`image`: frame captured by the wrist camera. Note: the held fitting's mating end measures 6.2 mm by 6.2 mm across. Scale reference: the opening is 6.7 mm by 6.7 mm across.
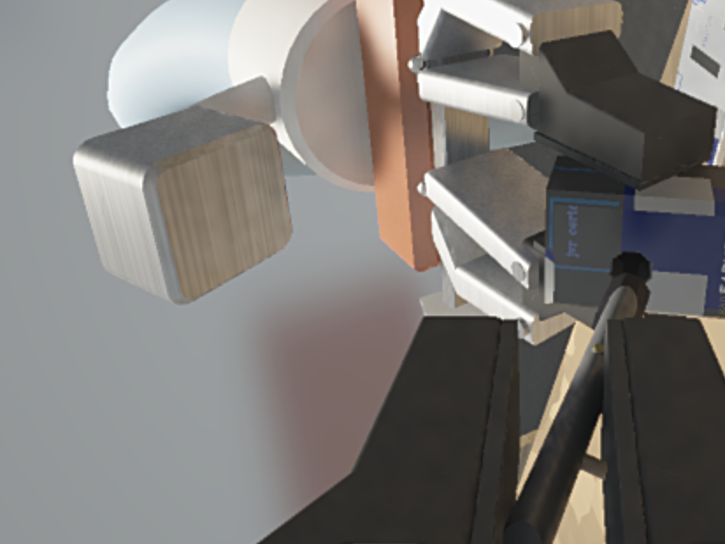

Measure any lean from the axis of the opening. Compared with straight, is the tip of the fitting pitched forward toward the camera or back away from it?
The tip is pitched back away from the camera.

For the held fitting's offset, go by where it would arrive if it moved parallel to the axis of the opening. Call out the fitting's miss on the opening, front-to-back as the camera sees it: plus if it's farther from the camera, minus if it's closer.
-3 mm

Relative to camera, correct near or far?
Far

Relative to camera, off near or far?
Near

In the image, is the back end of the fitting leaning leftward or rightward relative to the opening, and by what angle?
Leftward, 11°

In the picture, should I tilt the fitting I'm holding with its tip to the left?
Yes
